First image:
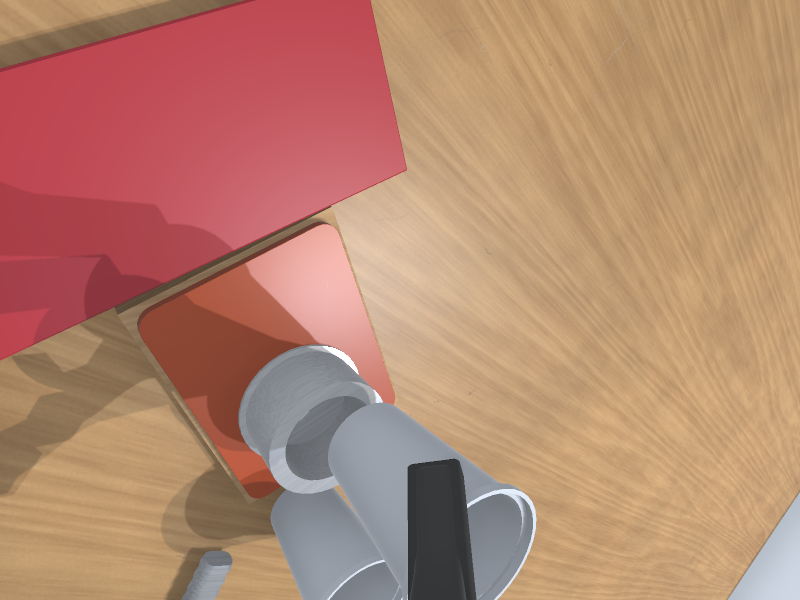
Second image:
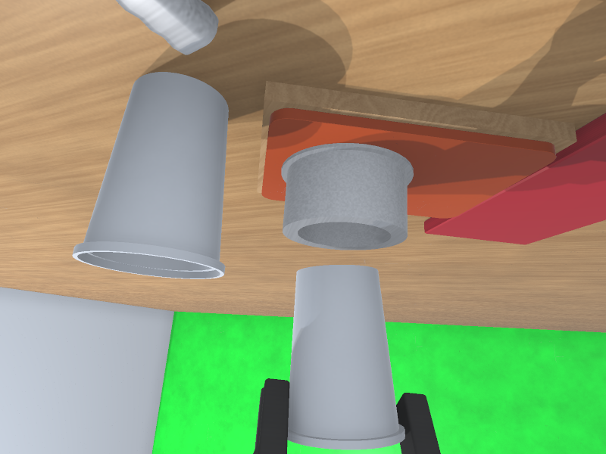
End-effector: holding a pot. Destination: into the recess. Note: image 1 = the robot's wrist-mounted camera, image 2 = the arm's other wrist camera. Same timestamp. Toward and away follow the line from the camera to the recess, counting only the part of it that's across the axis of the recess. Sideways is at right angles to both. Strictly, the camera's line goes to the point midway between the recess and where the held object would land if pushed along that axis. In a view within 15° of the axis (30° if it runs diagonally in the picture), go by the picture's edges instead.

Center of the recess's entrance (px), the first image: (331, 438)
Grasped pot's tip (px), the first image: (369, 443)
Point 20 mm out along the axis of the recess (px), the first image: (364, 481)
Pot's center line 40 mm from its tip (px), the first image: (455, 538)
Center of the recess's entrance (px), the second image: (343, 235)
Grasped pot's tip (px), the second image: (336, 272)
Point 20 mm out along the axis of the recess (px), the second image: (341, 299)
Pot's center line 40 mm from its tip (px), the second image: (341, 405)
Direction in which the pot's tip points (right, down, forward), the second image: [0.00, -0.96, 0.28]
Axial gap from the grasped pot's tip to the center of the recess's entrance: 10.3 mm
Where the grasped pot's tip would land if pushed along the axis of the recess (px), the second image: (338, 241)
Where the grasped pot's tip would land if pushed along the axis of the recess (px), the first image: (352, 424)
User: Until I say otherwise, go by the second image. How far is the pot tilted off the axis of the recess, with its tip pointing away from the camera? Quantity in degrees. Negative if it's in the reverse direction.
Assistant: -1
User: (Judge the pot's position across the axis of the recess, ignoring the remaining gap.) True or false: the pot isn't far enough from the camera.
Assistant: False
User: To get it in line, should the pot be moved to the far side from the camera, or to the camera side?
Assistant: To the camera side, 7.4 mm.
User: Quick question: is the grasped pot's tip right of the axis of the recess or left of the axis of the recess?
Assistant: Left
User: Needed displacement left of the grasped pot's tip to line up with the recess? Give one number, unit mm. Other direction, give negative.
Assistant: -1.7
